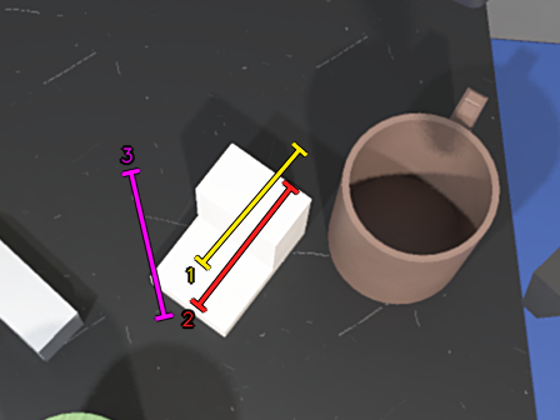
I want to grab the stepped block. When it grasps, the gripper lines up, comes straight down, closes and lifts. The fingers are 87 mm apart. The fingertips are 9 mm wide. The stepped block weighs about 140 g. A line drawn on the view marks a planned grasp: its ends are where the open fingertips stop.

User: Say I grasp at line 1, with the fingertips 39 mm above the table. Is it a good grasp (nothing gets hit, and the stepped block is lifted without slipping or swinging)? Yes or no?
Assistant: Yes
